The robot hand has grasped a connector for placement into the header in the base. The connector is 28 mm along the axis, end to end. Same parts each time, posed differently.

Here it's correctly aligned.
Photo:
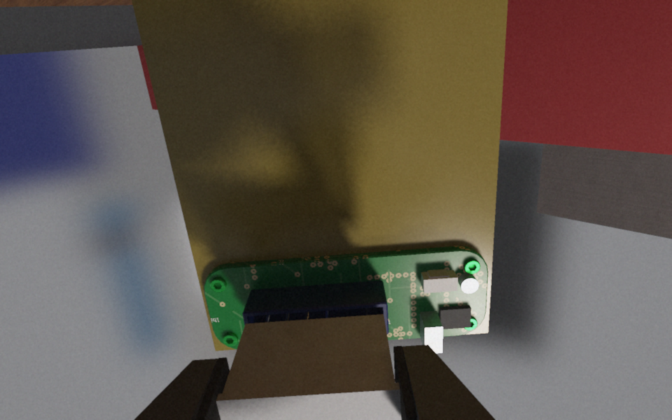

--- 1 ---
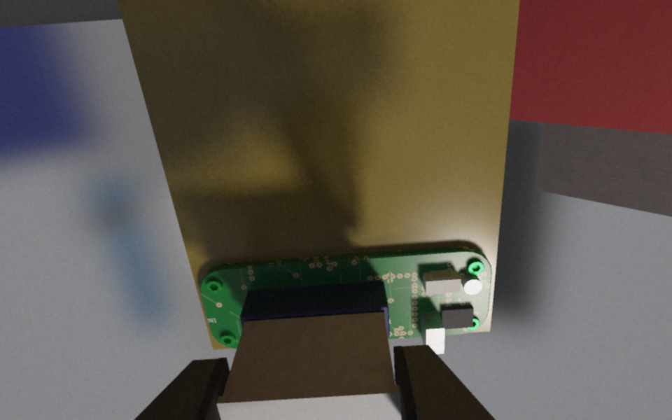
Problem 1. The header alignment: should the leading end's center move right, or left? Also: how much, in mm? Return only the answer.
0.0 mm
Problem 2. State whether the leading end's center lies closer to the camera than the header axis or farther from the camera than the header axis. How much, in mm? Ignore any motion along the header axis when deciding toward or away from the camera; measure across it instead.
0.0 mm
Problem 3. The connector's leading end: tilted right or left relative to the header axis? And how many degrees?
0°
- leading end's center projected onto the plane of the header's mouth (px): (315, 327)

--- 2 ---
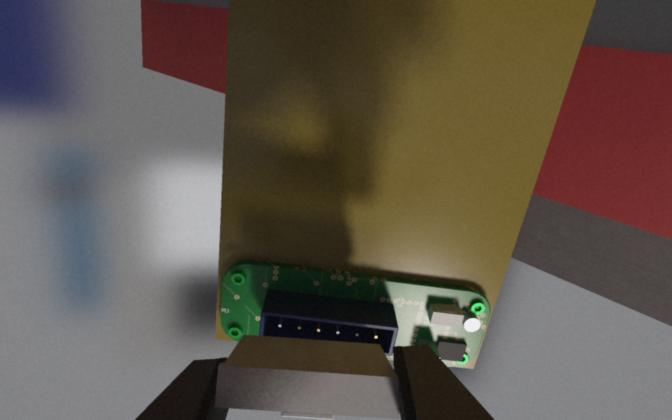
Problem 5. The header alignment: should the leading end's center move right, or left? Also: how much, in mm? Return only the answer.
right, 4.7 mm
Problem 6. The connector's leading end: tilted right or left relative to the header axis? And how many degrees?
left, 2°
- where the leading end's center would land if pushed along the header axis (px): (312, 334)

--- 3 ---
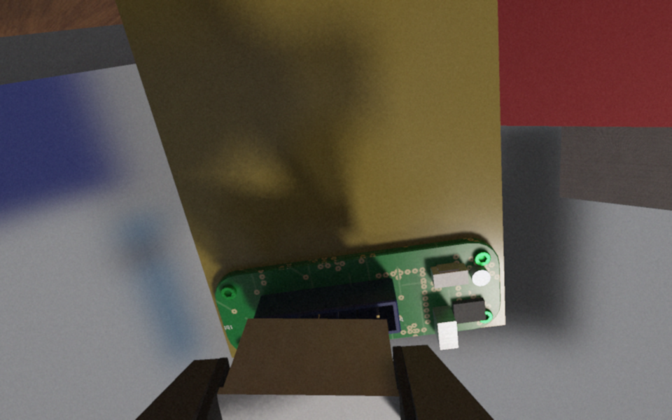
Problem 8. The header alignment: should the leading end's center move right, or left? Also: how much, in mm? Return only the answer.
right, 2.7 mm
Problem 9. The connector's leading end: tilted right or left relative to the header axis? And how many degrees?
0°
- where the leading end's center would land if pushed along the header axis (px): (317, 325)

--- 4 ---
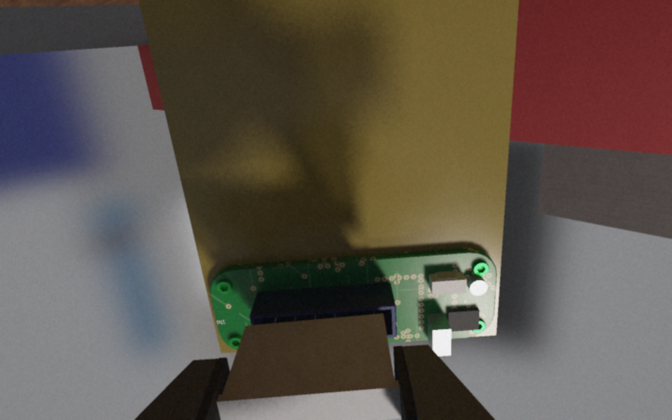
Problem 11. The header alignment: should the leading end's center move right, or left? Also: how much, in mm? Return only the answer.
right, 2.2 mm
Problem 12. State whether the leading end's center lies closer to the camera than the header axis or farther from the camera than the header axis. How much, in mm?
farther, 0.4 mm
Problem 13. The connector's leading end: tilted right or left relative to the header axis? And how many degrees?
0°
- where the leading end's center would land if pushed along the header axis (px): (316, 327)

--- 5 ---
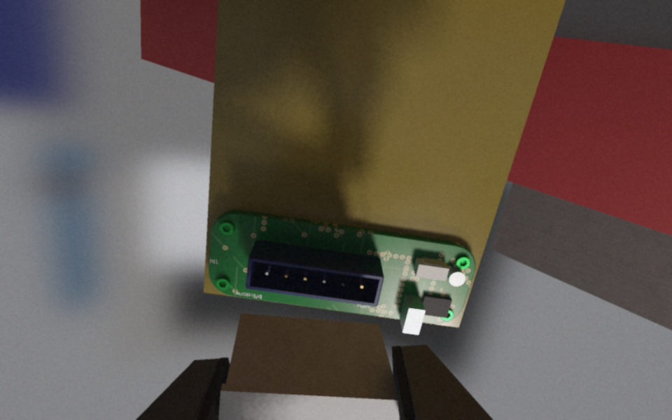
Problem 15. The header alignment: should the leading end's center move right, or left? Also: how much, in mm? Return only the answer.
right, 0.2 mm
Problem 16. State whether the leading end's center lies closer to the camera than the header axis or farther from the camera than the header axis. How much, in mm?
farther, 7.0 mm
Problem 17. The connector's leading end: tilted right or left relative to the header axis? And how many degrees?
left, 5°
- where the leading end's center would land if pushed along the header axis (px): (312, 302)

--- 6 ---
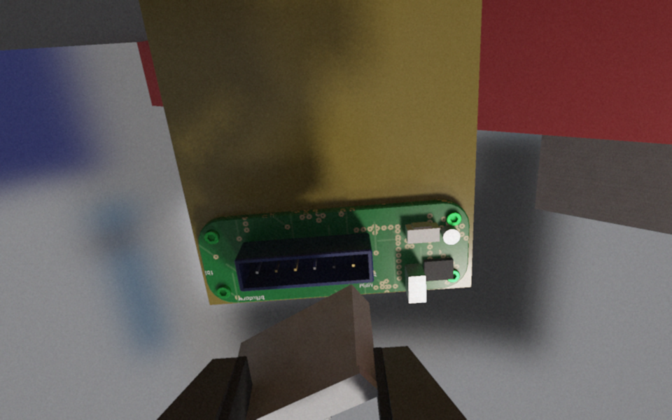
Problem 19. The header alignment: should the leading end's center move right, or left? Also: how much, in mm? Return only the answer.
left, 1.5 mm
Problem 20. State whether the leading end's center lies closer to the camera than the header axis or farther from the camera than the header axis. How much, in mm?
farther, 8.3 mm
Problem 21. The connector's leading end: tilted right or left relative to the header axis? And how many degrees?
left, 2°
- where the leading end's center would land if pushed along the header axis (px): (306, 295)

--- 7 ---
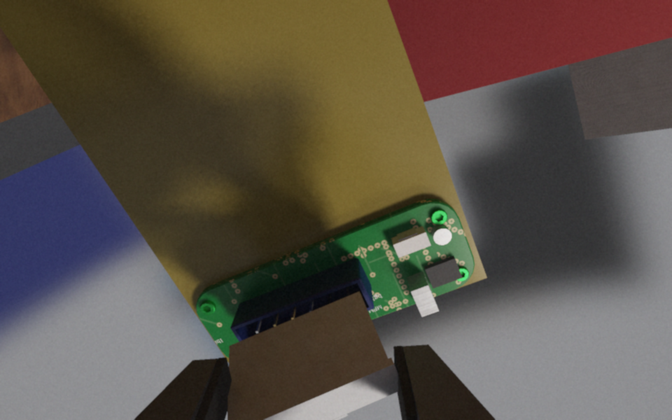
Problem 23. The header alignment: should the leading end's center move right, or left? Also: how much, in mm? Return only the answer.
0.0 mm
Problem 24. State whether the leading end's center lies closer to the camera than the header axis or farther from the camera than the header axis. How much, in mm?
0.0 mm
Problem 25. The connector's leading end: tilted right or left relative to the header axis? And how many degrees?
left, 13°
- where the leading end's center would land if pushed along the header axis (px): (301, 318)
